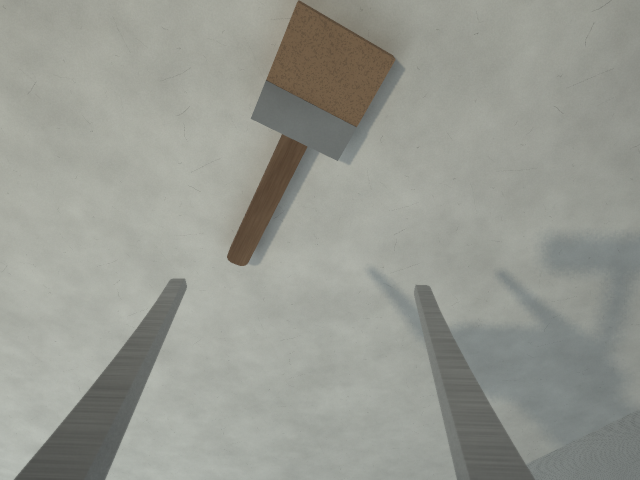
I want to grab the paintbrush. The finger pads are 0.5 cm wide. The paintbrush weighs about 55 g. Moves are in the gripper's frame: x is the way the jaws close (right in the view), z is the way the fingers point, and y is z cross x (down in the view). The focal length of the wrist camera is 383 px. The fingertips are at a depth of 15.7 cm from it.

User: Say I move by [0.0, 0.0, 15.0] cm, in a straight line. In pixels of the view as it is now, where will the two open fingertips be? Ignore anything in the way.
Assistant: [249, 144] and [378, 146]

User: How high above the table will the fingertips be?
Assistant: -1.2 cm

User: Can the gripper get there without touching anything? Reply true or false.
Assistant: false

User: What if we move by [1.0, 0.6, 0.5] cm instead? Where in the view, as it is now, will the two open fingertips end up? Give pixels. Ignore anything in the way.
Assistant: [214, 286] and [432, 291]

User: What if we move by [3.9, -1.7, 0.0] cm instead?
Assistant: [278, 252] and [523, 259]

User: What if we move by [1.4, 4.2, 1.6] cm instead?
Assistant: [239, 323] and [424, 329]

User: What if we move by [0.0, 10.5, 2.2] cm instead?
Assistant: [229, 384] and [381, 389]

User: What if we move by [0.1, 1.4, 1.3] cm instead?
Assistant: [203, 286] and [408, 291]

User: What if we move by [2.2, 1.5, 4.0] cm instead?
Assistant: [257, 252] and [439, 257]
